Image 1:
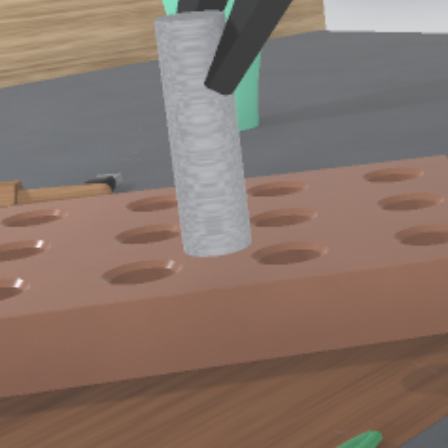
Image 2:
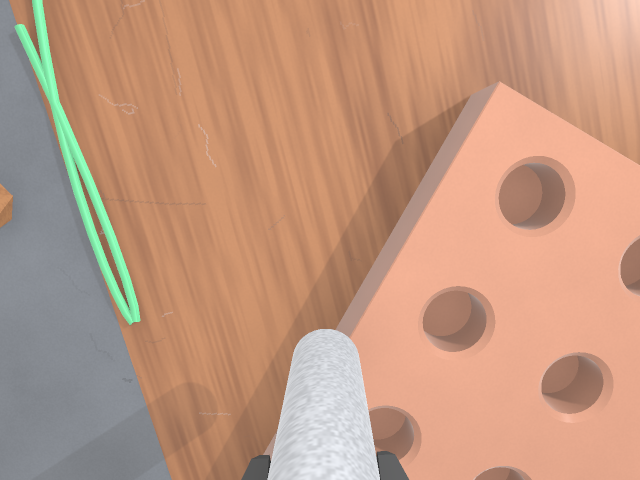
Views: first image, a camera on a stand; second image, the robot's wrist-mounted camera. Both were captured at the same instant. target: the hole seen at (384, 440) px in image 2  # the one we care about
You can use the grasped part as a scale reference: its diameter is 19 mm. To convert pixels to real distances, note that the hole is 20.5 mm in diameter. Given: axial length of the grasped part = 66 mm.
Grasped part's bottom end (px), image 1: (217, 245)
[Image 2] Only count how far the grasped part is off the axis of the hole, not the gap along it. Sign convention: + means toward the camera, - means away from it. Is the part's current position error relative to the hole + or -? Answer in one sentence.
The error is +.
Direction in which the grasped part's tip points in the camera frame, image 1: [0.07, 0.98, 0.21]
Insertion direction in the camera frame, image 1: [0.08, 0.98, 0.17]
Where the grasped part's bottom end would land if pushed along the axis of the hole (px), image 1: (223, 294)
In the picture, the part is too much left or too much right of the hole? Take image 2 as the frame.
Too much left
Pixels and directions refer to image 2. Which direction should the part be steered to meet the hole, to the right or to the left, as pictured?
It should be steered to the right.
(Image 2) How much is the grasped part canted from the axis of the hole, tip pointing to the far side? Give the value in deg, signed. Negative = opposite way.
2
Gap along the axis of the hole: 14.6 mm
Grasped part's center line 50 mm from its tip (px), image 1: (196, 71)
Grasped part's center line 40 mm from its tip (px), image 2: (324, 445)
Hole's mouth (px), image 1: (289, 252)
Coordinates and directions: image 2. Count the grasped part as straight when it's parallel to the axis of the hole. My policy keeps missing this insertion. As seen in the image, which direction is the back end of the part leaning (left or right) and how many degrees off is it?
Left, 2 degrees
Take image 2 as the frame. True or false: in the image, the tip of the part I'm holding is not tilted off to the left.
True
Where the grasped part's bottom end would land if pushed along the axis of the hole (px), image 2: (324, 341)
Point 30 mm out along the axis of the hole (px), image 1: (279, 160)
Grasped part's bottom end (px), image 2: (325, 361)
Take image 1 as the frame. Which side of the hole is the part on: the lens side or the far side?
the lens side
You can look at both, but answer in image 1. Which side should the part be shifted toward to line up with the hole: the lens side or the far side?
the far side
